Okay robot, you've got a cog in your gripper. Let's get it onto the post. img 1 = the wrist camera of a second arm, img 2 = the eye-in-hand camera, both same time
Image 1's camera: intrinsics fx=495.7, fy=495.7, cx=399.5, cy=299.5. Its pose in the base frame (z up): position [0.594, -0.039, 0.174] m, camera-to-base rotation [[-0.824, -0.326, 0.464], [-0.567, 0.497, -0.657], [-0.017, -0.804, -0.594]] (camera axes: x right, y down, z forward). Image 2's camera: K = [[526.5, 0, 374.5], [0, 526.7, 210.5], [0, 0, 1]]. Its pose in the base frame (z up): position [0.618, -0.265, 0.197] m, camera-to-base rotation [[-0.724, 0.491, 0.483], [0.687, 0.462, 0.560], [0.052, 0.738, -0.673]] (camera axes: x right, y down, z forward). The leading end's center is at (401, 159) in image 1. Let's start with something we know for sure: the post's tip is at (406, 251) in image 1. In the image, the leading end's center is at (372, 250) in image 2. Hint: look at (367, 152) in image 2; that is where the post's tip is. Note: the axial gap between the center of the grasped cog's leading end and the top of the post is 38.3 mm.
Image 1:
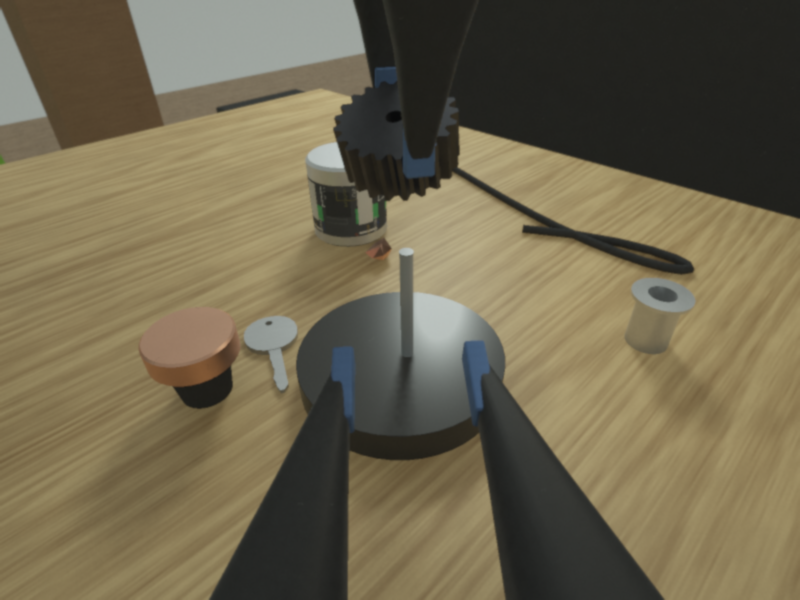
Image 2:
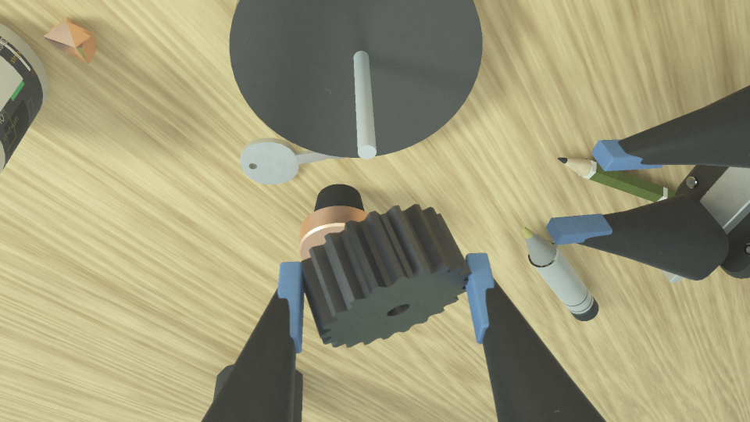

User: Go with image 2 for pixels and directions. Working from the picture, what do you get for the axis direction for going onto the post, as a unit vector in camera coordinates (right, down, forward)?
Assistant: [-0.05, -0.74, 0.67]

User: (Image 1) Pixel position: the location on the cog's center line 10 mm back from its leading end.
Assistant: (398, 136)

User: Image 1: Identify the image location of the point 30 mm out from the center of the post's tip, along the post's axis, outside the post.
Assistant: (405, 181)

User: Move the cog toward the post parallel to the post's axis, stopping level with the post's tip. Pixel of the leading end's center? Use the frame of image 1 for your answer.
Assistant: (403, 251)

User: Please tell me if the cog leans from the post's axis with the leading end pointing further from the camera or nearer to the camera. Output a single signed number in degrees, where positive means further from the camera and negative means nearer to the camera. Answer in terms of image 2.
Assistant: -12

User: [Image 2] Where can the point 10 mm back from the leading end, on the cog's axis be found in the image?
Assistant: (386, 283)

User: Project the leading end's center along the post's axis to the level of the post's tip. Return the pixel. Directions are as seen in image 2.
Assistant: (367, 155)

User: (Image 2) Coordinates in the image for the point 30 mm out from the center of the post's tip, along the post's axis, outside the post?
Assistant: (371, 224)

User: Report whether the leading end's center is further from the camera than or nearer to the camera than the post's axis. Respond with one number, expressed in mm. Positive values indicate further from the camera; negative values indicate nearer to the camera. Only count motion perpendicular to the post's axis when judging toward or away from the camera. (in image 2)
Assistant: +1.3

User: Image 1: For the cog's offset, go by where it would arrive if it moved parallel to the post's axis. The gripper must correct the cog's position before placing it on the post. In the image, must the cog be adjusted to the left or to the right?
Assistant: To the right

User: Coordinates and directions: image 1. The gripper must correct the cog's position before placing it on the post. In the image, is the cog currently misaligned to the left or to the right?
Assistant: To the left
